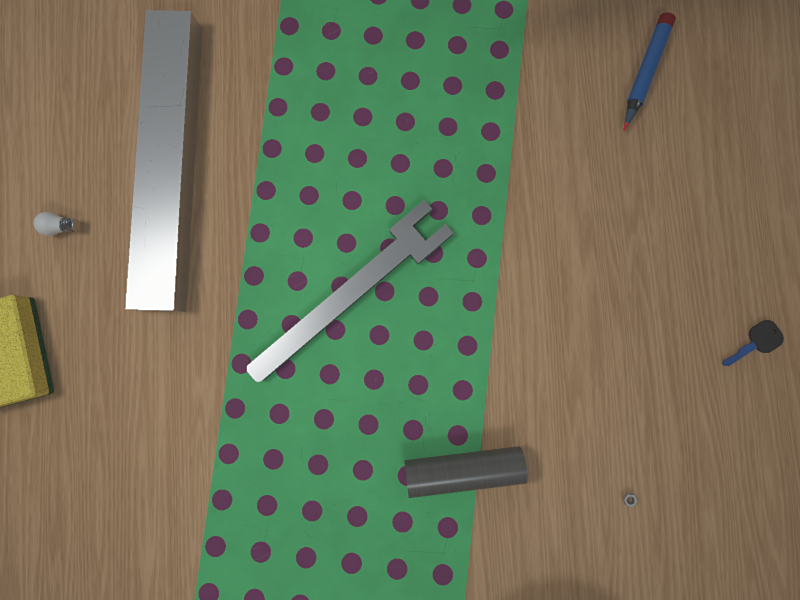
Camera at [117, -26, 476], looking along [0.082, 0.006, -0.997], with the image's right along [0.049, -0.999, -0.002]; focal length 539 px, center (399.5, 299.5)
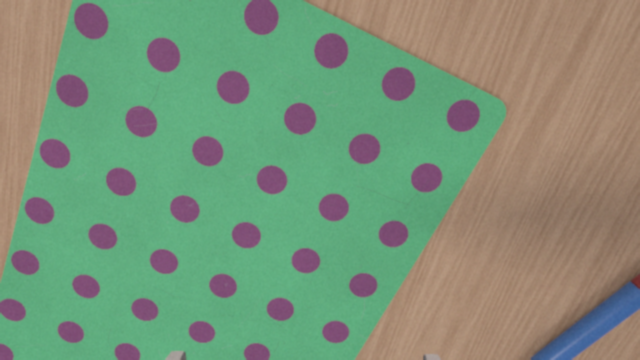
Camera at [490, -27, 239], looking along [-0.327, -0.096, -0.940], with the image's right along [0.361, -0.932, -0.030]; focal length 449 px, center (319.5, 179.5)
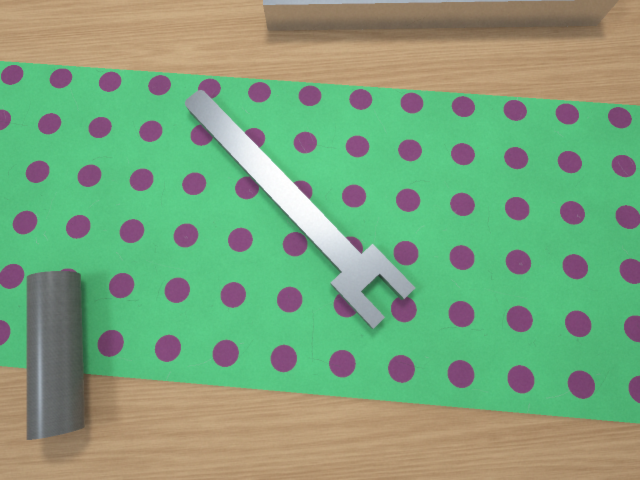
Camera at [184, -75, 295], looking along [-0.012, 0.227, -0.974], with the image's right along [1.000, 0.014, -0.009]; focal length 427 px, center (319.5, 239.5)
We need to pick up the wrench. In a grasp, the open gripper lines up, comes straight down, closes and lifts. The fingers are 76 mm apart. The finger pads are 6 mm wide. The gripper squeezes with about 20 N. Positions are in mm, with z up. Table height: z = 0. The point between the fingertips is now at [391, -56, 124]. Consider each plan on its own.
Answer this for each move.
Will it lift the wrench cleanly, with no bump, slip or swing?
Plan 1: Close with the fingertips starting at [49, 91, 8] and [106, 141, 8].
No
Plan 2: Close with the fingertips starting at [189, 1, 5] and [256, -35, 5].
No
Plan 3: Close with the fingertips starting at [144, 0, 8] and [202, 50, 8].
Yes
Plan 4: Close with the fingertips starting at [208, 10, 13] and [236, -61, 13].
No
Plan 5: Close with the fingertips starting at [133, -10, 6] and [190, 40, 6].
Yes
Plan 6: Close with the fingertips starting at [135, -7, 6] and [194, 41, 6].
Yes
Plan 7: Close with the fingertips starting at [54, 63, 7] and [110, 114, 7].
No
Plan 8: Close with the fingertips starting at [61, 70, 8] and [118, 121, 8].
No
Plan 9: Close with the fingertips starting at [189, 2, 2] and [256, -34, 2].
No
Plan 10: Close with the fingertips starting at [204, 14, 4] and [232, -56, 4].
Yes
